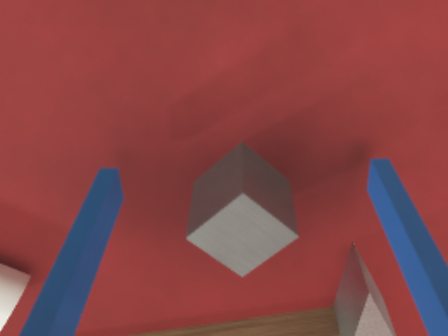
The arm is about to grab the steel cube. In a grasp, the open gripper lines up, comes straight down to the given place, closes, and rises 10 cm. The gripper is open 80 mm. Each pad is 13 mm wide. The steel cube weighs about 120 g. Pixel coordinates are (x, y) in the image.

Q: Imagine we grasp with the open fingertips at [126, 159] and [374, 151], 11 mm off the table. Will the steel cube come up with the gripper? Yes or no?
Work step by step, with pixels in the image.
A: Way in: clear.
The fingers overlap it by 14 mm from their tips.
They meet a corner or a slope.
That's too steep for friction to hold.
Answer: No
